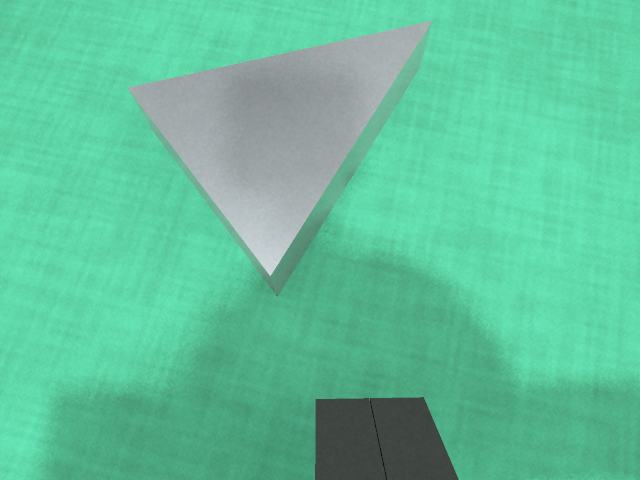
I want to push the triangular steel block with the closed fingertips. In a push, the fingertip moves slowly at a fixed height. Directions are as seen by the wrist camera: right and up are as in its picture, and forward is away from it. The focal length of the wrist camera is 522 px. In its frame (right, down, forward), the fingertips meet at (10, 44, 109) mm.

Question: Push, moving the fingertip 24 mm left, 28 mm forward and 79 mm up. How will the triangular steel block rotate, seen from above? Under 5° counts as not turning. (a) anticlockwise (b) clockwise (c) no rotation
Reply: b
